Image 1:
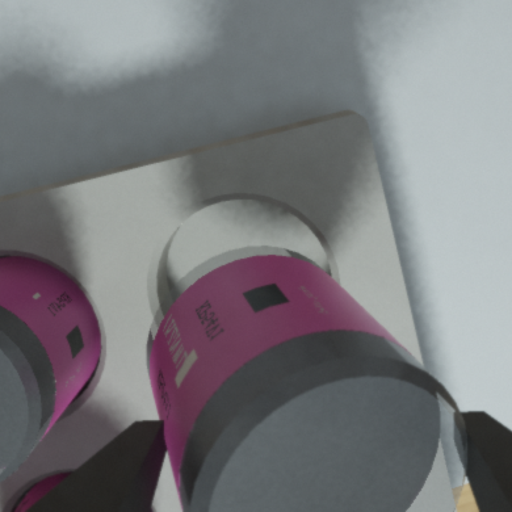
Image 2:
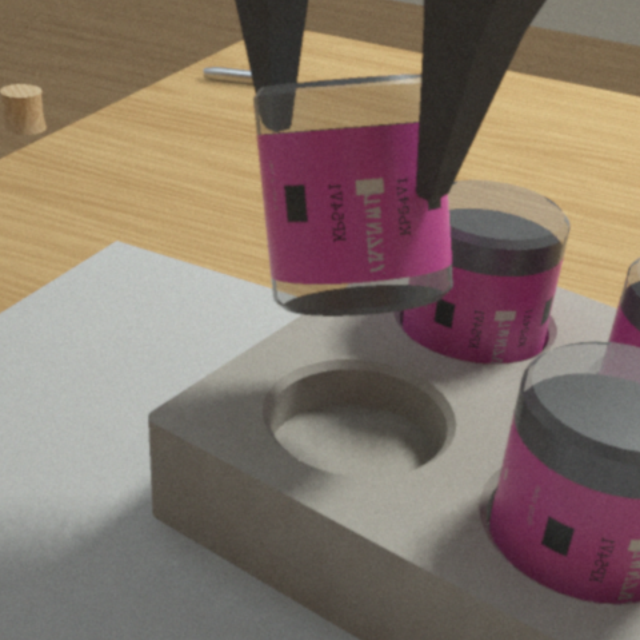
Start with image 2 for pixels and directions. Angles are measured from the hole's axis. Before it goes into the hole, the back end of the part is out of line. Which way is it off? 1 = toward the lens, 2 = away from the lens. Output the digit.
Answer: 2

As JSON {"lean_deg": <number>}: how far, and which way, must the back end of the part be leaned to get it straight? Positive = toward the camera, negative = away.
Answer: {"lean_deg": 19}

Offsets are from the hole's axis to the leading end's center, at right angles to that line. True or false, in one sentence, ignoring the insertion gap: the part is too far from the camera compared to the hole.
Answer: True, it is too far from the camera.

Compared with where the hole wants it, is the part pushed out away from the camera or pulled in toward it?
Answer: Pushed out

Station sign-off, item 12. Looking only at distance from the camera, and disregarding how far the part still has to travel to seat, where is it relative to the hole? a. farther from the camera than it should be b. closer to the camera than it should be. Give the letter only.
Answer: a

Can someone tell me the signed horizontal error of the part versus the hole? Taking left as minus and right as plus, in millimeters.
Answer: -2.2 mm

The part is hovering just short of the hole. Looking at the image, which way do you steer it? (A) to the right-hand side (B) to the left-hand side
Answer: A

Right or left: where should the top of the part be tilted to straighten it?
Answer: right
